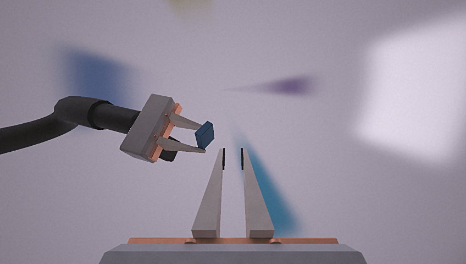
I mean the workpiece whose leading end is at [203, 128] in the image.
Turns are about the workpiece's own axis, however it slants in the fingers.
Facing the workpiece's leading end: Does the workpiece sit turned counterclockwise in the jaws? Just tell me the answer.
no

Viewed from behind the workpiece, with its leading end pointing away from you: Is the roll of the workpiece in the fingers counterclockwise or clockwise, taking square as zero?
counterclockwise

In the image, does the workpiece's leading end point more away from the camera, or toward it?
toward
